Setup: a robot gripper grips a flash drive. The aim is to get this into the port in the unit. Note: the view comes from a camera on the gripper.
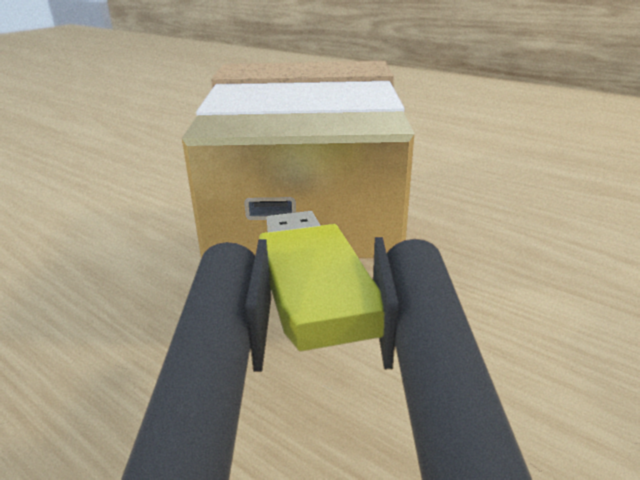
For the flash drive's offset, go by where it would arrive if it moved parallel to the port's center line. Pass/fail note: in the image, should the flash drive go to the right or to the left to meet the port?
To the left
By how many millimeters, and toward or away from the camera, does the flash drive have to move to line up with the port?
4 mm away from the camera.
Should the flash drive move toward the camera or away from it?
away
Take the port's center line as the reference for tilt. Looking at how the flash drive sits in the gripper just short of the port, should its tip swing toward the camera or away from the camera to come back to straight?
Its tip should swing 6° toward the camera.
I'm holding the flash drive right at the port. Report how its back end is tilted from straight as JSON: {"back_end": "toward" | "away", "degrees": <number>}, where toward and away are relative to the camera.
{"back_end": "toward", "degrees": 6}
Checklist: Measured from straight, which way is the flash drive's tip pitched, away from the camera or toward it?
The tip is pitched 6° away from the camera.
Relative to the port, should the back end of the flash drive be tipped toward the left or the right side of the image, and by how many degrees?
Toward the left side, 12 degrees
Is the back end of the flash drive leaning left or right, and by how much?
Right, 12°
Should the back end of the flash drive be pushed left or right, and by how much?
Left, 12°
